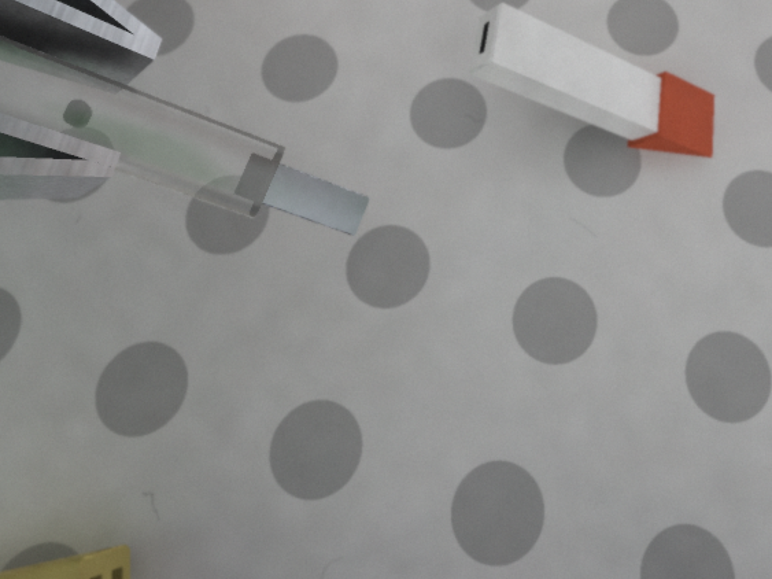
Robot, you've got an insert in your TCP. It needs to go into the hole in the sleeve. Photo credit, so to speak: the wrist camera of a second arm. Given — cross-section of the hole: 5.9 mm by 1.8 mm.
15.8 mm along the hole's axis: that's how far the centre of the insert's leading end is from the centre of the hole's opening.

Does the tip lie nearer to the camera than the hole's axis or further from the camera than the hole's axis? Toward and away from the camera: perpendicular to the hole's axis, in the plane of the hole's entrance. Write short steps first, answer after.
Tip at (361, 216), hole at (484, 37)
Gap along the axis ≈ 15.8 mm
Pushed straight in, it lands at (463, 243)
Its miss has a component of 50.6 px nearer to the camera
Scale that way ≈ 2.82 px/mm
Offset = 50.6 / 2.82 = 17.9 mm
Answer: nearer
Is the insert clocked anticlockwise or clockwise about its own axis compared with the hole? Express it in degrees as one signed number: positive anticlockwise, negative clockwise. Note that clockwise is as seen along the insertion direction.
-13
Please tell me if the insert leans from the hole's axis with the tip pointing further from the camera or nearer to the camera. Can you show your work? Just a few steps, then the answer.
If it were straight, the insert would be seen about 70° from end-on
It's seen about 76° from end-on
Its rear end leans 76 - 70 = 6° further from the camera, so its tip points nearer to the camera
Answer: nearer
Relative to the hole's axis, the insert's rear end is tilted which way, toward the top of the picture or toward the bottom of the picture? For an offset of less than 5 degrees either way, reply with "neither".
neither
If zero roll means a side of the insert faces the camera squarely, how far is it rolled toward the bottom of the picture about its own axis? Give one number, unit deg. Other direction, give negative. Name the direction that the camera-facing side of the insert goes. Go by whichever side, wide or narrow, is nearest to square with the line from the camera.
-2
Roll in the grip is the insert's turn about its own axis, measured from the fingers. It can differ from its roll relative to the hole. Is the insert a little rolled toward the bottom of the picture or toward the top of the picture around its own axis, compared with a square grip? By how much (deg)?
down, 12 degrees
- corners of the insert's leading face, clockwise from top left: (368, 196), (370, 197), (354, 236), (352, 235)
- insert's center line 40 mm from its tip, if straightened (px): (10, 122)
